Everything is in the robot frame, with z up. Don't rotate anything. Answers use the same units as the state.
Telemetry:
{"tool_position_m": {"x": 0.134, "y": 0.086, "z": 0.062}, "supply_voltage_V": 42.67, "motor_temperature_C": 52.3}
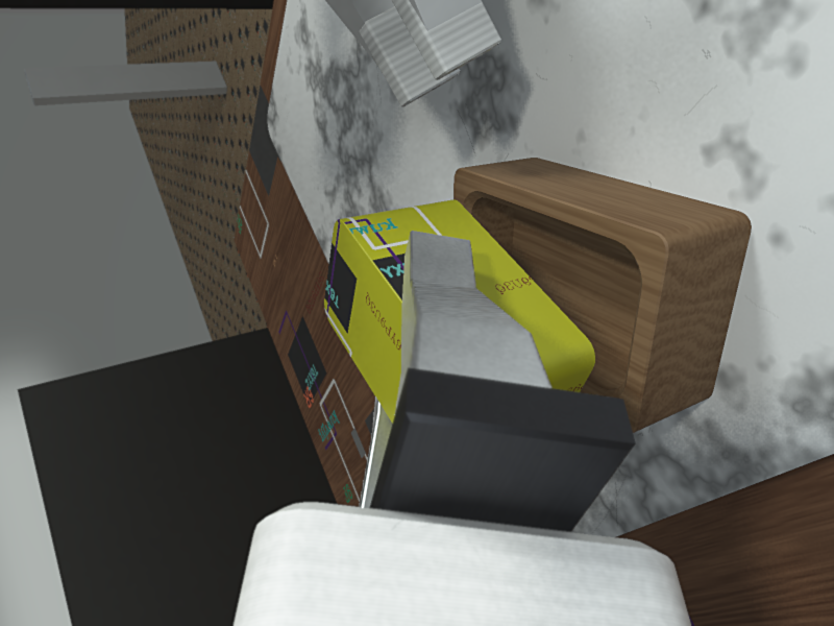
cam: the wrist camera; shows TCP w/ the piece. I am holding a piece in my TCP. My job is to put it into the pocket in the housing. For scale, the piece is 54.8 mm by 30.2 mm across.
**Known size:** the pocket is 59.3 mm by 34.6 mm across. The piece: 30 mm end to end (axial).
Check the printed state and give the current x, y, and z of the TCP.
{"x": 0.134, "y": 0.086, "z": 0.062}
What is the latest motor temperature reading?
52.3 C
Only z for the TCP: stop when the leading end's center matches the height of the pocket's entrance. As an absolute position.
{"x": 0.134, "y": 0.086, "z": 0.046}
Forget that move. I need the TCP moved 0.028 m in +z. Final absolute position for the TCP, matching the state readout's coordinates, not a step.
{"x": 0.134, "y": 0.086, "z": 0.090}
